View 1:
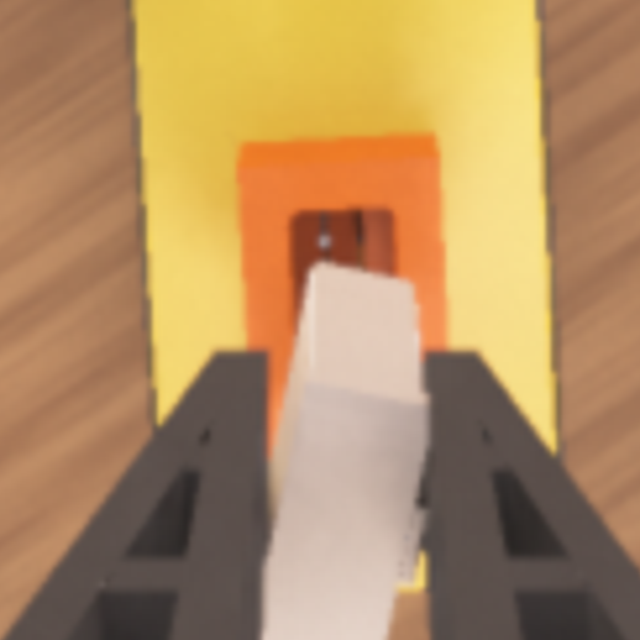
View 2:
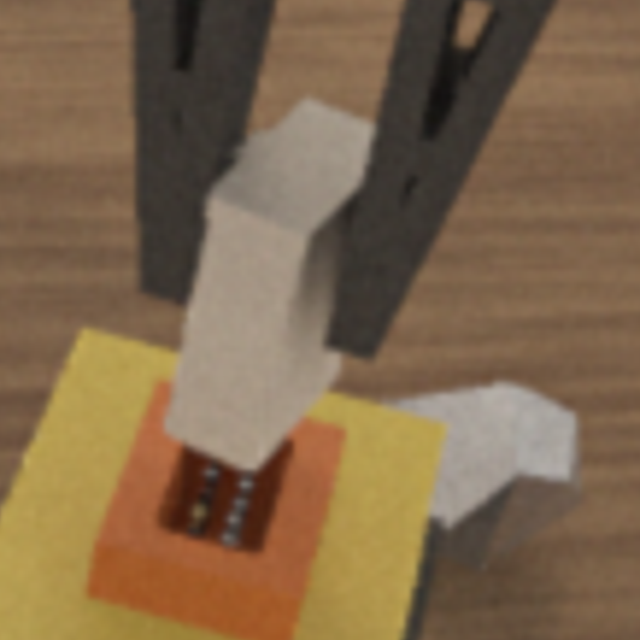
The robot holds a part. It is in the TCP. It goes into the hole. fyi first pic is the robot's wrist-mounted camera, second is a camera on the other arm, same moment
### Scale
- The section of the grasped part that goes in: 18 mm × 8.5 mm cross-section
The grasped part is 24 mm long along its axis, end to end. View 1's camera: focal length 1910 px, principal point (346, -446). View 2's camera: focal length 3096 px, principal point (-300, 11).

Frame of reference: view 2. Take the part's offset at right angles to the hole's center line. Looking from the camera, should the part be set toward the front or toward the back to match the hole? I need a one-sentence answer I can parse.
It should be set toward the front.
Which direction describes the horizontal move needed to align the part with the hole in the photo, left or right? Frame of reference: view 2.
Left
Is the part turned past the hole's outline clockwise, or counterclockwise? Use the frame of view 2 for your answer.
clockwise
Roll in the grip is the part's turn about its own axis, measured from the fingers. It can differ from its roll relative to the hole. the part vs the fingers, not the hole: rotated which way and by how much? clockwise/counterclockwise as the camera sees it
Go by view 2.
clockwise, 12°
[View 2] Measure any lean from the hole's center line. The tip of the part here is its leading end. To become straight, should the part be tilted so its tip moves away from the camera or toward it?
It should be tilted so its tip moves toward the camera.
